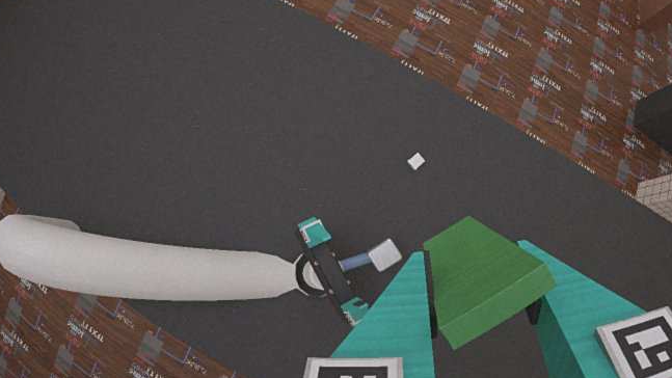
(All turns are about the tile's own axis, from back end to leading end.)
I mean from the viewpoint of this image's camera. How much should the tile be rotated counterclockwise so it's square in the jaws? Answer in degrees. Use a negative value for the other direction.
-27
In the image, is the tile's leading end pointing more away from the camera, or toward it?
Away
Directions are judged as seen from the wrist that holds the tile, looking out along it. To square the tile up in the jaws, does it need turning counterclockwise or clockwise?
Clockwise
